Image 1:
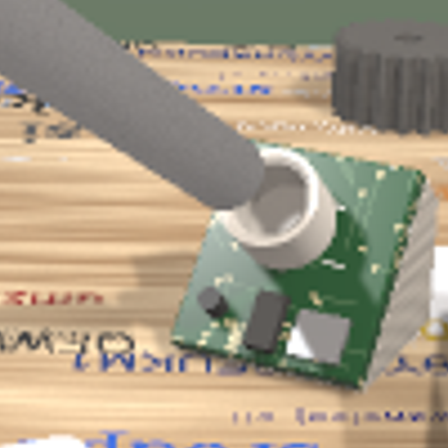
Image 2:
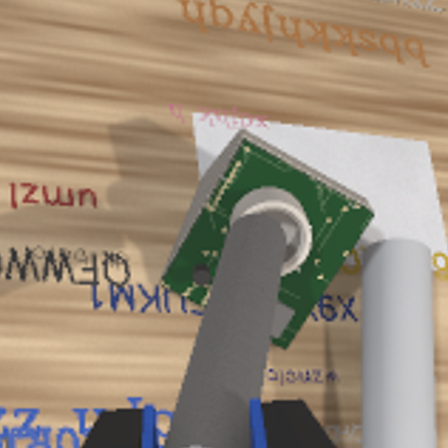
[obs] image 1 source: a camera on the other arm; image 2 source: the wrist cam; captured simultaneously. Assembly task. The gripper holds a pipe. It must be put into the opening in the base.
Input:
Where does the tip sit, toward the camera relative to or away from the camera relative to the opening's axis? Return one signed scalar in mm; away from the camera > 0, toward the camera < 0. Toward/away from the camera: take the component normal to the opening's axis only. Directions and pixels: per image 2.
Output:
-3.2

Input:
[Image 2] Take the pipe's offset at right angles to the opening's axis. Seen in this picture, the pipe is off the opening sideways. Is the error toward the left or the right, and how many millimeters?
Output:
Toward the left, 3.5 mm

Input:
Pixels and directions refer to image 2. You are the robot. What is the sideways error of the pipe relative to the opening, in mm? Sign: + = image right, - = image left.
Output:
-3.5 mm

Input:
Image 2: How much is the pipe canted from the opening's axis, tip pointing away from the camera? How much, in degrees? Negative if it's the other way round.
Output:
-1

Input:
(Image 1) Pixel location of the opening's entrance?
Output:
(268, 196)

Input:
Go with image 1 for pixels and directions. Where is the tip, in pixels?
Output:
(228, 173)

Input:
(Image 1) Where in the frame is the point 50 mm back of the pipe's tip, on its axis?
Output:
(80, 72)

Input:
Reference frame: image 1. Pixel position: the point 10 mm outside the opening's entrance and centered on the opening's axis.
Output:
(250, 174)

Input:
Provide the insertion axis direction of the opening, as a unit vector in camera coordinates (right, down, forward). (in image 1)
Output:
[0.27, 0.43, 0.86]

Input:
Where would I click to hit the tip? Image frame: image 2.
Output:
(256, 241)

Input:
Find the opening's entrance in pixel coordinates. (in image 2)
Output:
(271, 239)

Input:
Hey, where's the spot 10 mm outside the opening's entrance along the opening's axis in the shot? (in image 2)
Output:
(275, 253)

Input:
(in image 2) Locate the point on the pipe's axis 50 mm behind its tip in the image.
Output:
(234, 336)

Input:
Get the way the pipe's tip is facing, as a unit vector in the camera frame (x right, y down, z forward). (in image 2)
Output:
[0.13, -0.48, 0.87]

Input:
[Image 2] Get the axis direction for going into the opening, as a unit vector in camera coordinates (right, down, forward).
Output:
[-0.02, -0.44, 0.90]

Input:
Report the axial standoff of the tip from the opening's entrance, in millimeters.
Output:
8.5 mm

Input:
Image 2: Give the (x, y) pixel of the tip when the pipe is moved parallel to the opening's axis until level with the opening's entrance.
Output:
(254, 230)

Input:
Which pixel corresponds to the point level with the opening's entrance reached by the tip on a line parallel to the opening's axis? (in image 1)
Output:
(243, 192)

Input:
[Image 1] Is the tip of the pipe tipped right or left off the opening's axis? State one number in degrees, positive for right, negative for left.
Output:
7

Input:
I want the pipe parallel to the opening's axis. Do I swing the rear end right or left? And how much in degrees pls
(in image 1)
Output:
right, 7°
